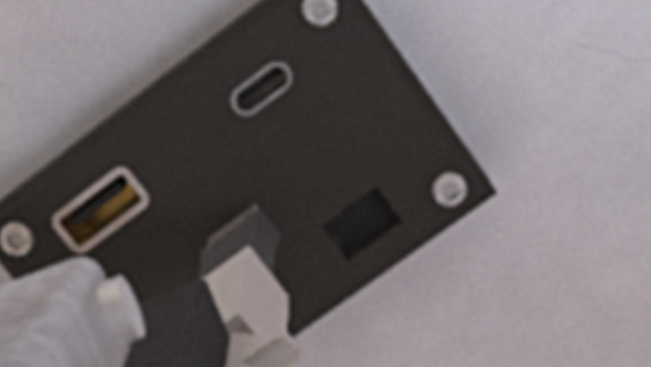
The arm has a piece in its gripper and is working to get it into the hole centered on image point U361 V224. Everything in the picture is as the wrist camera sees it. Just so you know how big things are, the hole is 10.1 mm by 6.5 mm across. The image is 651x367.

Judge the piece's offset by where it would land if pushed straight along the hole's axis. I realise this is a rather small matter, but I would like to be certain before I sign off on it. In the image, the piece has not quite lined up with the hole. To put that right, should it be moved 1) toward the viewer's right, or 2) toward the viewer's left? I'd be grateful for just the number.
1

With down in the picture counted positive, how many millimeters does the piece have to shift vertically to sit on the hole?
-1.4 mm

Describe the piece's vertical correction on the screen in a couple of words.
Move it up

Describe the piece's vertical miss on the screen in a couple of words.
Too far down
